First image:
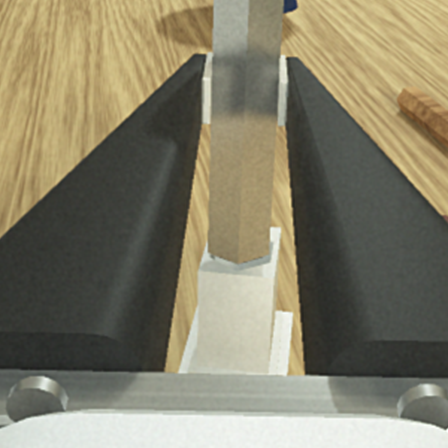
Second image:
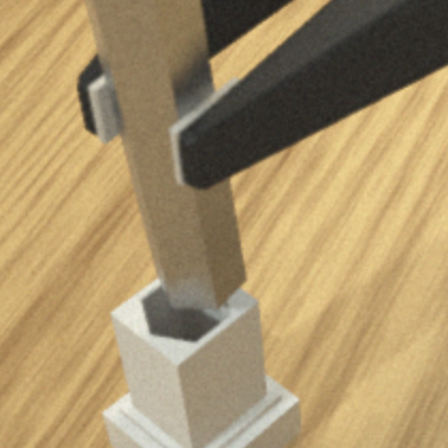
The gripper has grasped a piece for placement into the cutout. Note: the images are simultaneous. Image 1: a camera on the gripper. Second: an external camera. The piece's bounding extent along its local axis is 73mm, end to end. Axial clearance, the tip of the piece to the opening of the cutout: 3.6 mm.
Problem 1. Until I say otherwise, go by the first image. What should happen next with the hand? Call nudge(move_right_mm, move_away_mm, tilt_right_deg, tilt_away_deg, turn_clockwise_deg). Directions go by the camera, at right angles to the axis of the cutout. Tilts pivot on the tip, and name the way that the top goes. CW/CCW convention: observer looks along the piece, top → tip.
nudge(0.8, 4.5, 0, -3, 7)
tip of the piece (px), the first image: [238, 247]
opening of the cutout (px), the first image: [241, 248]
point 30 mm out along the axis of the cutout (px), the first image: [246, 138]
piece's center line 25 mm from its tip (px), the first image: [242, 150]
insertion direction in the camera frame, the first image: [-0.05, 0.93, 0.35]
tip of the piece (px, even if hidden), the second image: [202, 280]
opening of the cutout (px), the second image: [184, 307]
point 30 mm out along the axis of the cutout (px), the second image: [164, 185]
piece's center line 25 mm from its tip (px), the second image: [181, 183]
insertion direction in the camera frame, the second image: [0.00, 0.61, 0.79]
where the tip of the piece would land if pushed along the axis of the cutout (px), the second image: [204, 294]
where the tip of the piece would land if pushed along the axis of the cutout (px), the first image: [238, 259]
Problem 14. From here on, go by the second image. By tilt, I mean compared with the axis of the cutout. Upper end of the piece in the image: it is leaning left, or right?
left
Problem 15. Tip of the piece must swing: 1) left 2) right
1
